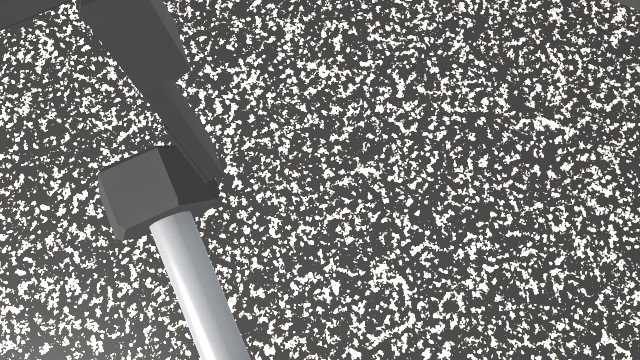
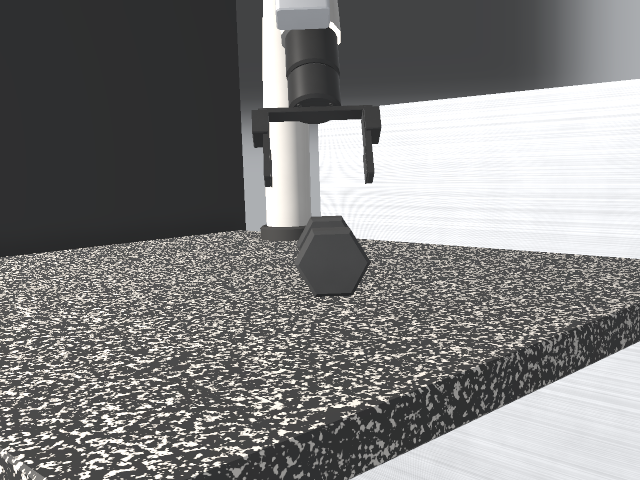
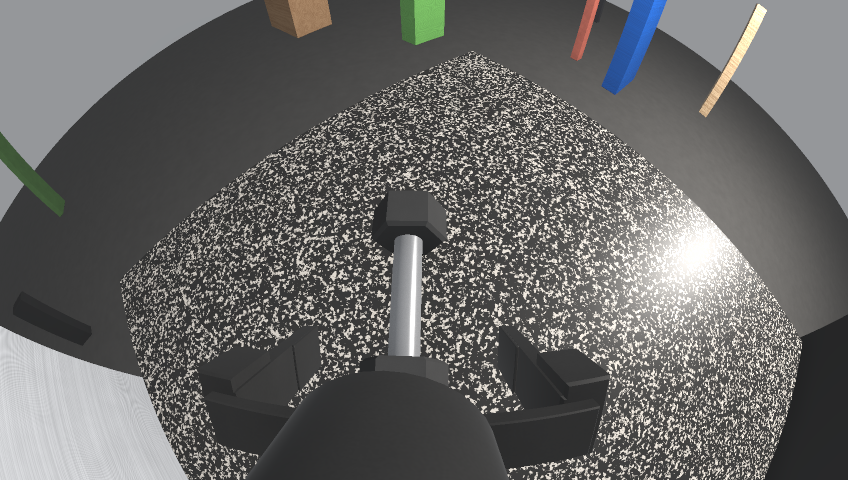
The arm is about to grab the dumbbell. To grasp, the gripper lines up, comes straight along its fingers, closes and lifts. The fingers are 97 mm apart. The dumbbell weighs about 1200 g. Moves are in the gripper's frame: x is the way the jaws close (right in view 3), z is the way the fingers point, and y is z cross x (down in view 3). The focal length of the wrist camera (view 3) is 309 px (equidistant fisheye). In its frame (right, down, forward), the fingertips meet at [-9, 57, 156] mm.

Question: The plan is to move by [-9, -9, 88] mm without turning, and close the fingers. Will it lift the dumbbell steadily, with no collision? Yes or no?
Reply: Yes

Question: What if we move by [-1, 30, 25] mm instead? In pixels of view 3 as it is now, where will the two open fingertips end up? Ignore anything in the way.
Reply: [334, 374] and [484, 375]

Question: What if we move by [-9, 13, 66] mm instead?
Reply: [337, 331] and [465, 331]

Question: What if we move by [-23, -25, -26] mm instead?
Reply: [255, 310] and [461, 315]

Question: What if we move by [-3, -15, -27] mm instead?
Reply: [291, 334] and [506, 336]
